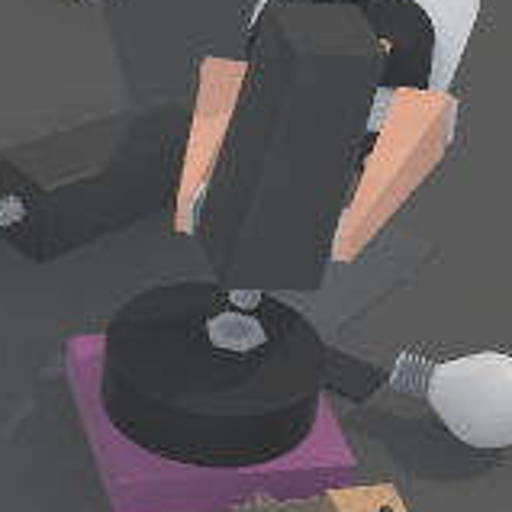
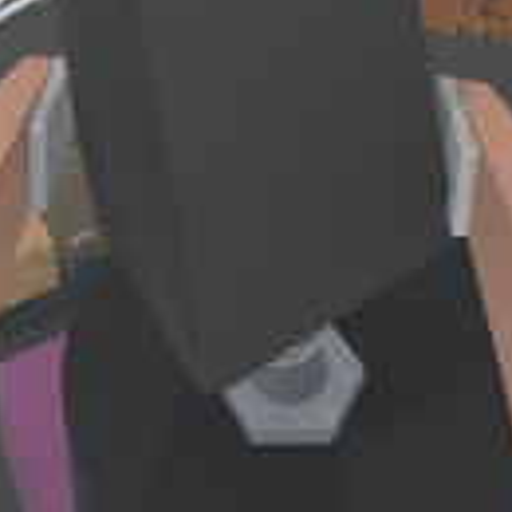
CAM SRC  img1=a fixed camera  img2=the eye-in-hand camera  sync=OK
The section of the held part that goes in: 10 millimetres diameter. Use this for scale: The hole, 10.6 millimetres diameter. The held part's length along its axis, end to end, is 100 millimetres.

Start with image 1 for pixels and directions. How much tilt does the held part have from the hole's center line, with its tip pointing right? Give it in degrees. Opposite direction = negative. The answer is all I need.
-7
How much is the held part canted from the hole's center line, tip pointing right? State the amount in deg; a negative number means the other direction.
-7
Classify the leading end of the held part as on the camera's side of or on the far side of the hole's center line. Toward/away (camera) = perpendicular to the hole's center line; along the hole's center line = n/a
Far side
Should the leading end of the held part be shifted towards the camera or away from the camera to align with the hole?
Towards
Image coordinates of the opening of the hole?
[235, 329]
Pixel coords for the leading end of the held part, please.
[243, 299]
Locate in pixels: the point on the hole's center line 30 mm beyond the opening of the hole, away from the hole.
[247, 252]
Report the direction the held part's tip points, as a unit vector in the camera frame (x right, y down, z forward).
[-0.16, 0.74, 0.65]
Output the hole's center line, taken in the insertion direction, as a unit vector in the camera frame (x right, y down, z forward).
[-0.05, 0.78, 0.63]
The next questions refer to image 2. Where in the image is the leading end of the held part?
[284, 334]
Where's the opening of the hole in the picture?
[288, 367]
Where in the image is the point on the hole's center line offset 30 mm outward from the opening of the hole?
[282, 173]
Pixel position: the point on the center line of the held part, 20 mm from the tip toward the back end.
[261, 200]
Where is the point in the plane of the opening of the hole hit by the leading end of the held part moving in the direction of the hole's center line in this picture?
[286, 395]
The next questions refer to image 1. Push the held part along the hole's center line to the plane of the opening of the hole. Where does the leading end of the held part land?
[239, 323]
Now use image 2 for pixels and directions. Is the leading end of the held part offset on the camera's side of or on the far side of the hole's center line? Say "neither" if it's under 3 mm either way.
Camera's side
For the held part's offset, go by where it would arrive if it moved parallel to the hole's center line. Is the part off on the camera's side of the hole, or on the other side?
the camera's side
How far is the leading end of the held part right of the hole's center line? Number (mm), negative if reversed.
-0.4
